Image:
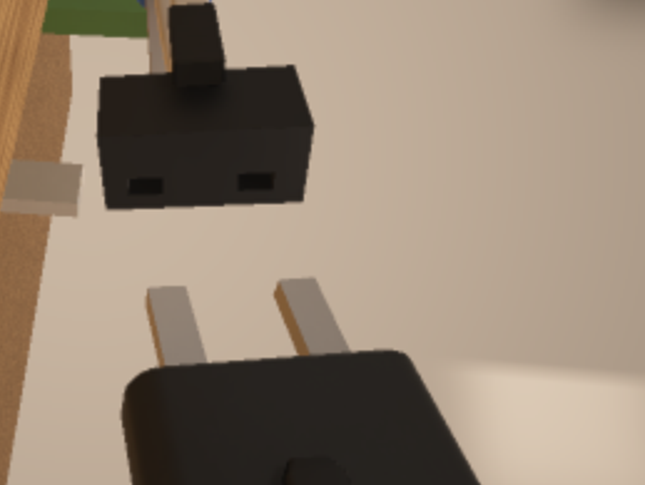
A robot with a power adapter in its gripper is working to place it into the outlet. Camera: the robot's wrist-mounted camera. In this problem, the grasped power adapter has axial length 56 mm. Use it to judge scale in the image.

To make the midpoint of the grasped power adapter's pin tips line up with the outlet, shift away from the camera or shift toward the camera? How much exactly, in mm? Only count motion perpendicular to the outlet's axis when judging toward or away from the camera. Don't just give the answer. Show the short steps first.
Tip at (229, 288), outlet at (200, 184)
Gap along the axis ≈ 28.0 mm
Pushed straight in, it lands at (213, 172)
Its miss has a component of 9.9 px toward the camera
Scale that way ≈ 3.61 px/mm
Offset = 9.9 / 3.61 = 2.7 mm
Final answer: 2.7 mm away
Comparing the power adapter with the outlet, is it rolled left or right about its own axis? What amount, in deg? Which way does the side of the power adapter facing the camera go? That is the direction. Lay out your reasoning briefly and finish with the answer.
Across its tip, its midline runs from (145, 293) to (310, 283)
Matched to the outlet, that would run from (145, 301) to (313, 274)
So it's rolled about 9° right
Final answer: 9 degrees right
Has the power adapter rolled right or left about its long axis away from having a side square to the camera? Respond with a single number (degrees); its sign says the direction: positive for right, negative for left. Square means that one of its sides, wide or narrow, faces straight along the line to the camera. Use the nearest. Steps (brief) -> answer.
Across its tip, its midline runs from (145, 293) to (310, 283)
Square to the camera, that would run from (148, 313) to (313, 262)
So it's rolled about 22° right
Final answer: 22
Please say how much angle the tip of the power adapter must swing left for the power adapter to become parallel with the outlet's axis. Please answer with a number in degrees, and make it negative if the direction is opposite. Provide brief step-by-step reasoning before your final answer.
Tip at (229, 288)
20 mm back along its center line: (268, 398)
If it were straight, that would be at (245, 401)
The difference has a component of 23.1 px right
At about 7.14 px/mm, that's 23.1 / 7.14 = 3.2 mm
Its back end leans asin(3.2 / 20) = 9° that way, so its tip points left
Final answer: -9
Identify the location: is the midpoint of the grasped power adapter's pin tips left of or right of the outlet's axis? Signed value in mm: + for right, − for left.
2.9
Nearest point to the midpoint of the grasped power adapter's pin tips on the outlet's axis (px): (213, 299)
